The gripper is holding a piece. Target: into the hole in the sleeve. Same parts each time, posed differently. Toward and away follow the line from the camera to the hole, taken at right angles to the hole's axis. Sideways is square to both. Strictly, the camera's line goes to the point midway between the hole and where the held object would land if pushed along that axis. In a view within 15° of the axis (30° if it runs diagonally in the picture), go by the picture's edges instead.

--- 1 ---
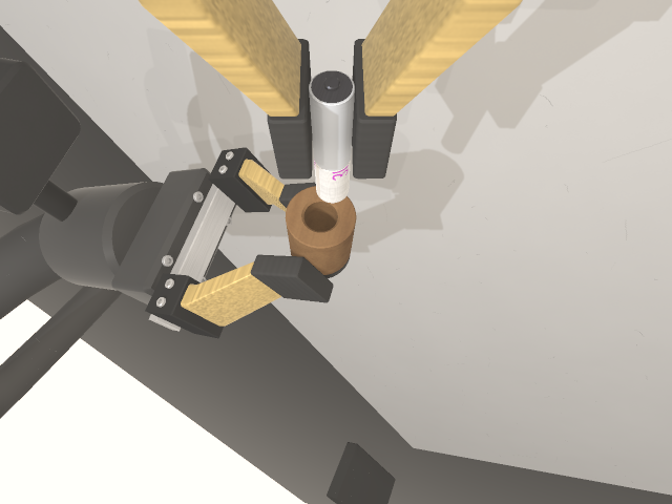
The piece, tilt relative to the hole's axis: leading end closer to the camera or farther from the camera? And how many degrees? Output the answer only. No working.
0 degrees
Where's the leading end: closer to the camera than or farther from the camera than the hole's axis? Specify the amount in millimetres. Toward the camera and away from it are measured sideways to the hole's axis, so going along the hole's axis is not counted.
Farther, 3.9 mm
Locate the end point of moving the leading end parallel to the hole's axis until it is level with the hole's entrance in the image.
(331, 205)
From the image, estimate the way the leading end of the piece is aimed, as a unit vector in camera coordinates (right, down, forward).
[0.00, 0.39, 0.92]
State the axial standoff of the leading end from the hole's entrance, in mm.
10.4 mm

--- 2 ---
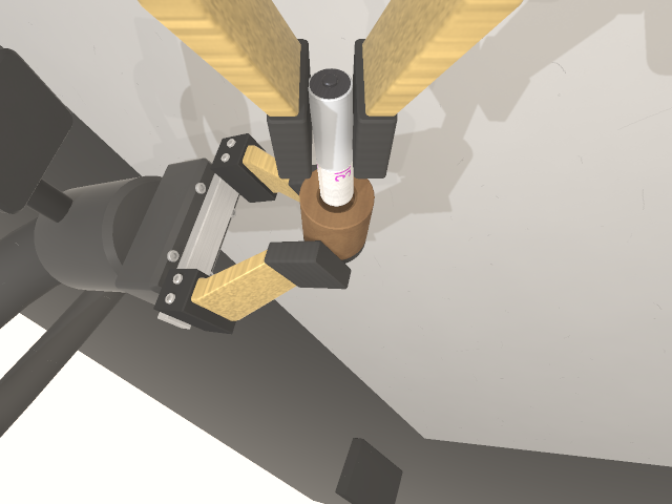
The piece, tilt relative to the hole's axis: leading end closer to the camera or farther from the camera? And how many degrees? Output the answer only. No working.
Closer, 3 degrees
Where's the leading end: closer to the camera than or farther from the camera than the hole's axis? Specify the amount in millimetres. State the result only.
Farther, 0.5 mm
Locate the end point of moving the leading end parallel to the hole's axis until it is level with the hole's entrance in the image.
(336, 193)
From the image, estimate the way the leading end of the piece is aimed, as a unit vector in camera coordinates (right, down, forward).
[0.04, 0.44, 0.90]
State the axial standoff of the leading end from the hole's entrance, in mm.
0.5 mm

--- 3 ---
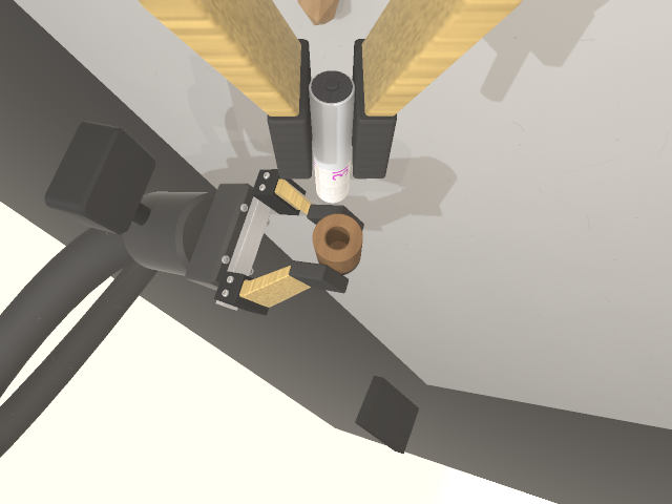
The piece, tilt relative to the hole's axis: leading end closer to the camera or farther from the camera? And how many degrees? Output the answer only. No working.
Closer, 7 degrees
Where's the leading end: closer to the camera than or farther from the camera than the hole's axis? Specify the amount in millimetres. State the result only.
Closer, 5.0 mm
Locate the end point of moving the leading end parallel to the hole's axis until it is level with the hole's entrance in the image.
(337, 247)
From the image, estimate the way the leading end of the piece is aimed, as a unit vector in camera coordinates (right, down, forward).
[0.00, 0.39, 0.92]
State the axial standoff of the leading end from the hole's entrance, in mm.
66.5 mm

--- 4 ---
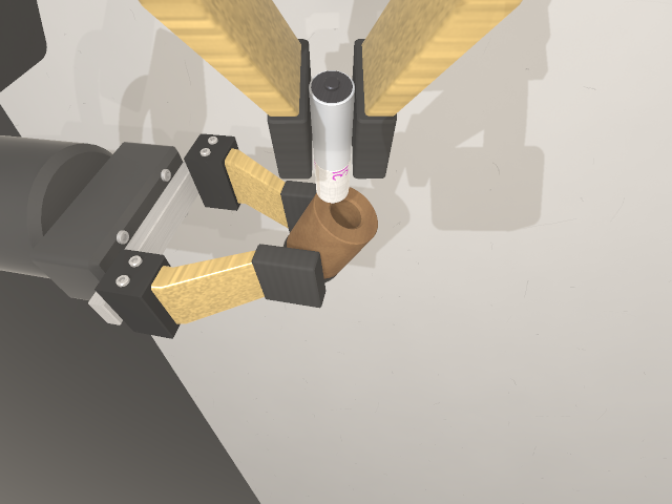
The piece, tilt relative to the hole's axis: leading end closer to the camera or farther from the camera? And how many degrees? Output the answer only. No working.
Farther, 21 degrees
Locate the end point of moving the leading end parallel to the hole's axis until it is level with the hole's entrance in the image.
(325, 199)
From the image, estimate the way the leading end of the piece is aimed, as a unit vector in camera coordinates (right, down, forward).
[0.00, 0.39, 0.92]
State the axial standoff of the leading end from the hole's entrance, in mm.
5.5 mm

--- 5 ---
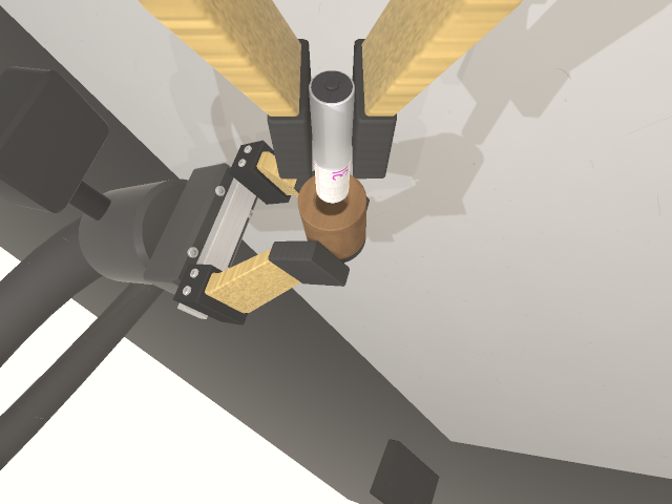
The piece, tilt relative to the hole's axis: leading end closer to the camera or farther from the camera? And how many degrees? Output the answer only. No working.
Farther, 1 degree
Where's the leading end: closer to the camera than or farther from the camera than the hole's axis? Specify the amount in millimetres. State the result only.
Closer, 3.0 mm
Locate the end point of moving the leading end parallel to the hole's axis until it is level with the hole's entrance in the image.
(334, 206)
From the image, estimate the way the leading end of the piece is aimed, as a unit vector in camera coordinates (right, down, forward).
[0.00, 0.39, 0.92]
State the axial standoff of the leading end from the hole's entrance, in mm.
10.9 mm

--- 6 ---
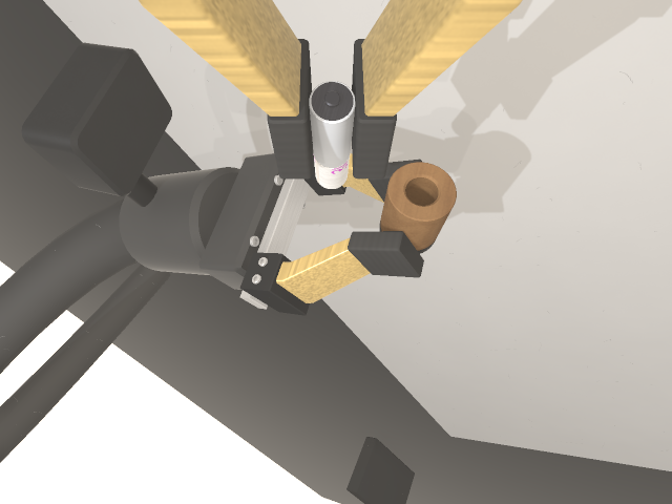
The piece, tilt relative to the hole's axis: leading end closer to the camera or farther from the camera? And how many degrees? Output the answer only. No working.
Farther, 12 degrees
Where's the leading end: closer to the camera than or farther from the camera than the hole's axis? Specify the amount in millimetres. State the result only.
Closer, 7.1 mm
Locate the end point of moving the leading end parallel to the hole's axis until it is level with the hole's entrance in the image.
(331, 192)
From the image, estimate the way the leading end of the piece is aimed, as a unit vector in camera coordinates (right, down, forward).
[-0.01, 0.19, 0.98]
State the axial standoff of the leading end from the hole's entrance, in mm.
11.4 mm

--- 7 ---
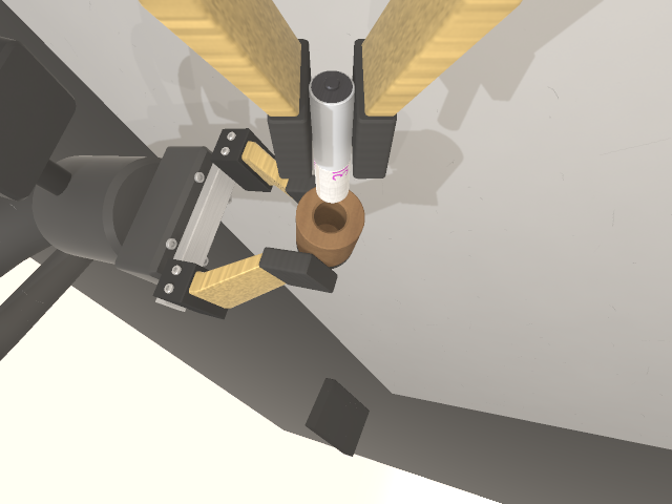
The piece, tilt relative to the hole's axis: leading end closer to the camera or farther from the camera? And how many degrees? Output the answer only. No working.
Closer, 7 degrees
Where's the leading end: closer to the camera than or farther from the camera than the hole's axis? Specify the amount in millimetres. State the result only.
Farther, 4.2 mm
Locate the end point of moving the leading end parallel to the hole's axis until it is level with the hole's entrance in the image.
(329, 204)
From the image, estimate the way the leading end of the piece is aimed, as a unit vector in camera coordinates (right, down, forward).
[0.00, 0.39, 0.92]
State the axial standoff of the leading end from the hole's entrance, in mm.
12.5 mm

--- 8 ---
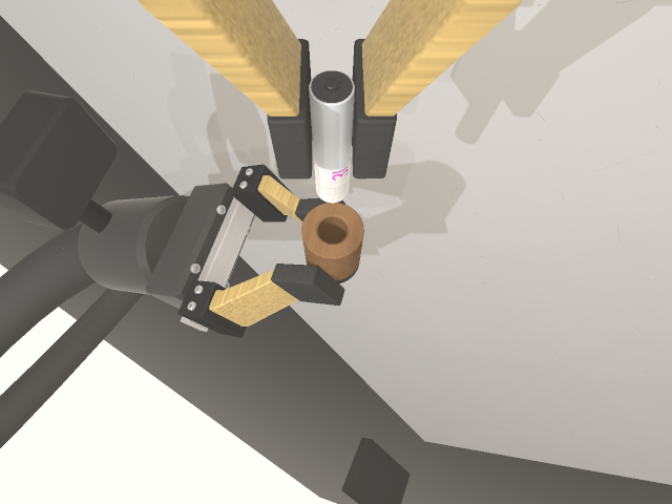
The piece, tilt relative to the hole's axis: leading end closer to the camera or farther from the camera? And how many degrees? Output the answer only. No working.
0 degrees
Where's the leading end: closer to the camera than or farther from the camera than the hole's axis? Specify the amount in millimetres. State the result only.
0.0 mm
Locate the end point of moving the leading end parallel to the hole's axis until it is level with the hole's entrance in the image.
(332, 229)
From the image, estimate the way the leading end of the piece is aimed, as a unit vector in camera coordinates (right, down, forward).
[0.00, 0.39, 0.92]
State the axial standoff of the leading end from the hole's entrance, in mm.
28.9 mm
